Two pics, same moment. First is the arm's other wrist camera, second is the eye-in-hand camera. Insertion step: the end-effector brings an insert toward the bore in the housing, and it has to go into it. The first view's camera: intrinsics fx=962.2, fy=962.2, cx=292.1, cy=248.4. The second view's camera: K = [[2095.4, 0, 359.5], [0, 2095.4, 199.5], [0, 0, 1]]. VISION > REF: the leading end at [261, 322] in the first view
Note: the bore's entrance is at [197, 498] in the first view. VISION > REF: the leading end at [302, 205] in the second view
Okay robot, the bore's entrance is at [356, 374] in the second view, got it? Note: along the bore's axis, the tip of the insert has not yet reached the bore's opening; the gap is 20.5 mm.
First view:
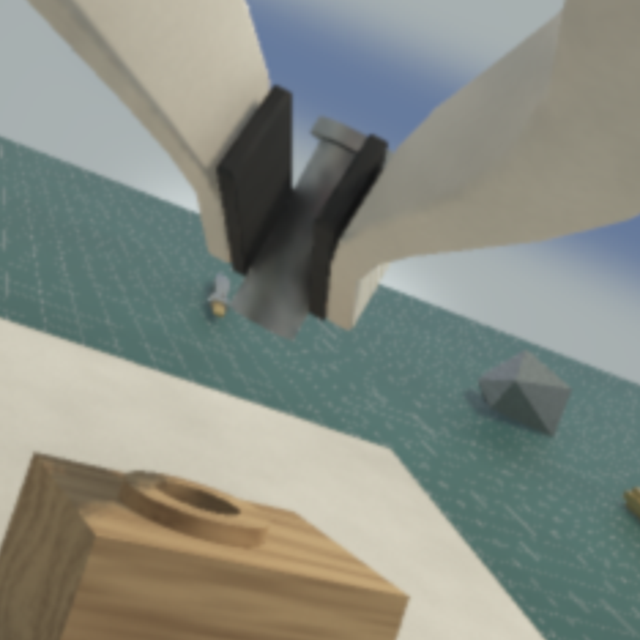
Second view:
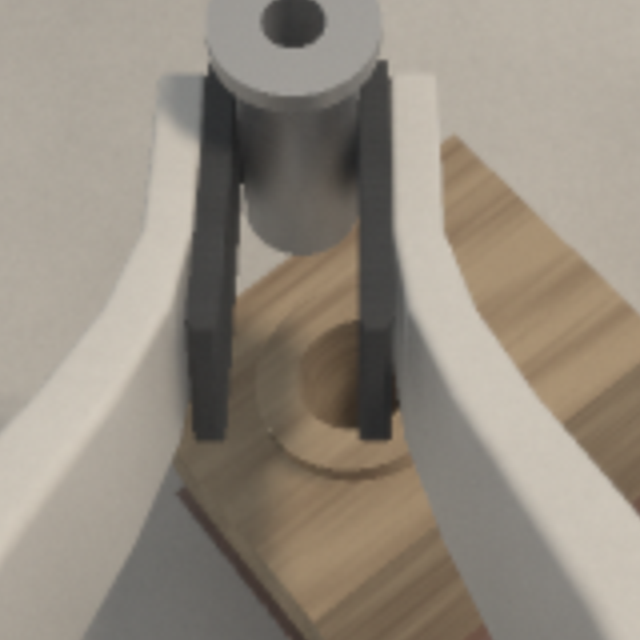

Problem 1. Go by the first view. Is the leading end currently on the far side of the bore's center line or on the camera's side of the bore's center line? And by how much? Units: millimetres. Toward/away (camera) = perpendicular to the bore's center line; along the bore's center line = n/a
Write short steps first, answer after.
The first view: leading end at [261, 322], bore at [197, 498]
The second view: leading end at [302, 205], bore at [356, 374]
Let g be the gap along the axis, d the offset away from the first view's camera, and s the offset to the right in the first view
s ≈ 0.5 mm
In the first view it looks 20.8 mm out along the axis: 0.98 g + 0.2 d = 20.8
In the second view it looks 13.0 mm out along the axis: 0.49 g + 0.86 d - 0.14 s = 13.0
Solving: g = 20.5 mm, d = 3.5 mm
So: Far side, 3.5 mm
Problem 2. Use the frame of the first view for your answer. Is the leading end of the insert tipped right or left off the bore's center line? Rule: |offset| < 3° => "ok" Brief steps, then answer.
Leading end at [261, 322]
20 mm back along its center line: [344, 170]
If it were straight, that would be at [316, 160]
The difference has a component of 30.3 px right
At about 8.6 px/mm, that's 30.3 / 8.6 = 3.5 mm
Its rear end leans asin(3.5 / 20) = 10° that way, so its leading end points left
So: Left
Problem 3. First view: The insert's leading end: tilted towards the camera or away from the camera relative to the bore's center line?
Away
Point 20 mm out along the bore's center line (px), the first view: [255, 326]
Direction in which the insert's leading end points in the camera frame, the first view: [-0.48, 0.88, 0.01]
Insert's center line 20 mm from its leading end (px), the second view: [295, 56]
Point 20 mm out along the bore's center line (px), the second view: [305, 250]
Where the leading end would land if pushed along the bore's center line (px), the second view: [354, 335]
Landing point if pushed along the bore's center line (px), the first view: [204, 493]
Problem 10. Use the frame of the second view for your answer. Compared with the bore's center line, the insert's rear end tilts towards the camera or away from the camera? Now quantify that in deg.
Towards, 6°
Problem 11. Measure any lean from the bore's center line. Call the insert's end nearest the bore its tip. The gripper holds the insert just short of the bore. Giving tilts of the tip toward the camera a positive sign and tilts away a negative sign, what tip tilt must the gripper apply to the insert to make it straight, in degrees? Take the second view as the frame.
+6°
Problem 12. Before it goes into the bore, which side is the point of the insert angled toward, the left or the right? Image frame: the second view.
It's angled toward the left.
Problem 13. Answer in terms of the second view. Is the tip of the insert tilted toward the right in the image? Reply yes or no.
no
